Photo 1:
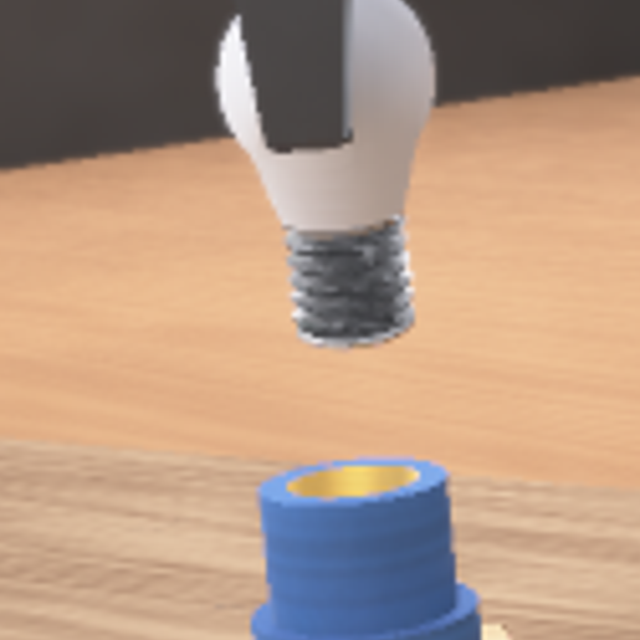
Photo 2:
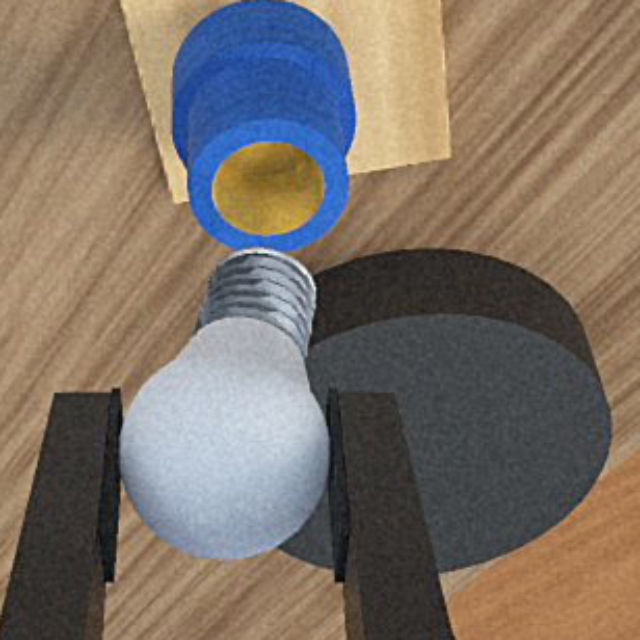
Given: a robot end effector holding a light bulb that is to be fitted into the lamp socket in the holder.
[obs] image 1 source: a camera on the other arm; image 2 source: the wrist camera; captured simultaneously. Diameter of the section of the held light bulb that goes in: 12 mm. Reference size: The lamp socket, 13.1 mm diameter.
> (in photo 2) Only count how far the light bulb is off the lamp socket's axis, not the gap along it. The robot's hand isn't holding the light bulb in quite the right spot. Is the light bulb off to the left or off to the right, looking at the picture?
It's off to the left.
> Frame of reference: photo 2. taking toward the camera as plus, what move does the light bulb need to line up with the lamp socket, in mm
+2 mm
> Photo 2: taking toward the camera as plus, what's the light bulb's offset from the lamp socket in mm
-2 mm
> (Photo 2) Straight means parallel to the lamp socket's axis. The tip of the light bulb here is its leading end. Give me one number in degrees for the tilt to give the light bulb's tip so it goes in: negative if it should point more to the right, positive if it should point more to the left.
+11°
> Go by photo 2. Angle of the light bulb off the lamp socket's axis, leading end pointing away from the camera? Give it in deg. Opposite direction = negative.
+1
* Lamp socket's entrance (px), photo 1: (352, 480)
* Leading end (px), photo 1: (356, 328)
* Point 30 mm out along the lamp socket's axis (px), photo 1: (323, 177)
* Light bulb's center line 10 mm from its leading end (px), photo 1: (344, 230)
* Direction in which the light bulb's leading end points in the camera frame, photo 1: [0.09, 0.93, 0.35]
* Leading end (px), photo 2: (263, 287)
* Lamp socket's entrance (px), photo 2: (268, 189)
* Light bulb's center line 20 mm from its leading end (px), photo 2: (232, 417)
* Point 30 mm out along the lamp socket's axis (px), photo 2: (281, 368)
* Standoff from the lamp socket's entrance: 15 mm
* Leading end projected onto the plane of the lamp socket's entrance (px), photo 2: (257, 203)
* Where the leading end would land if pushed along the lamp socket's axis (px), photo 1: (370, 482)
